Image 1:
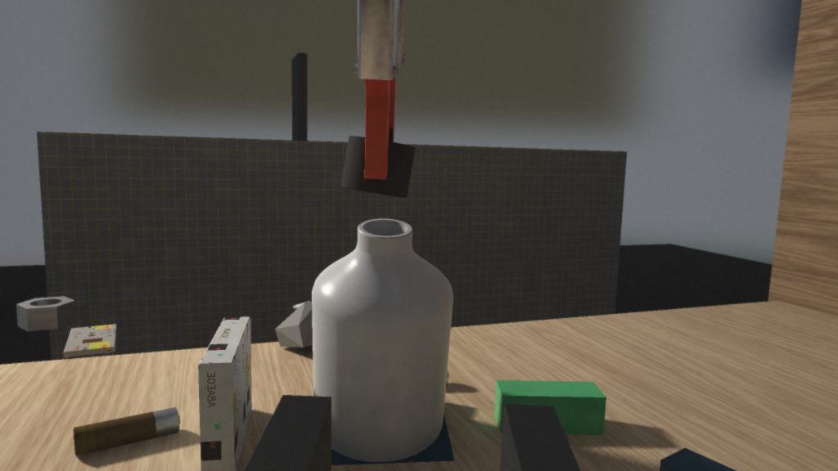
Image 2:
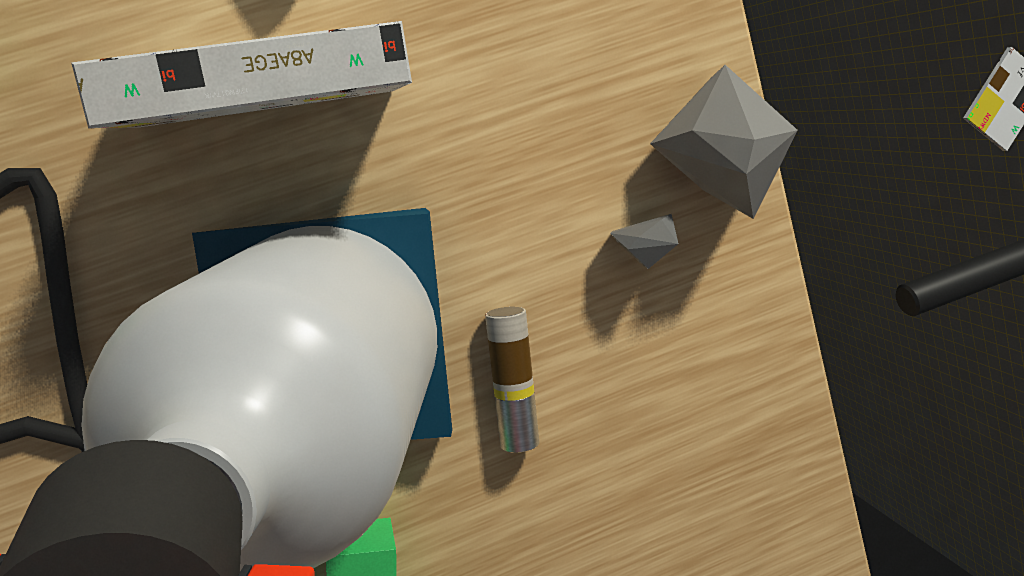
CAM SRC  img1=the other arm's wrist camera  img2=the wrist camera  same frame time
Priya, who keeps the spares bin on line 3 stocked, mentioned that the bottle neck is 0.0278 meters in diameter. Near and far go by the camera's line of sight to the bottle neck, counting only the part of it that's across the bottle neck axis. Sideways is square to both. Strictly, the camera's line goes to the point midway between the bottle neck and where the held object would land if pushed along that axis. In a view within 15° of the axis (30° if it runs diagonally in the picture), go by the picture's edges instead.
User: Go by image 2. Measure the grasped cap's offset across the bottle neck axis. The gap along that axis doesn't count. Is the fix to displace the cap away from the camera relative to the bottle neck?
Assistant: Yes

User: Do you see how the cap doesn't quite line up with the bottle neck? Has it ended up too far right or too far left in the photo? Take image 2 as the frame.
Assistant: It's ended up too far left.

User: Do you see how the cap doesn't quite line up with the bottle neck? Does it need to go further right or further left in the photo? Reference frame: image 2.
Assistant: It needs to go further right.

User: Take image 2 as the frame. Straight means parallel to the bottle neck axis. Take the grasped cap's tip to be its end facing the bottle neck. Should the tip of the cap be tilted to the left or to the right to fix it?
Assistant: The tip should be tilted to the right.
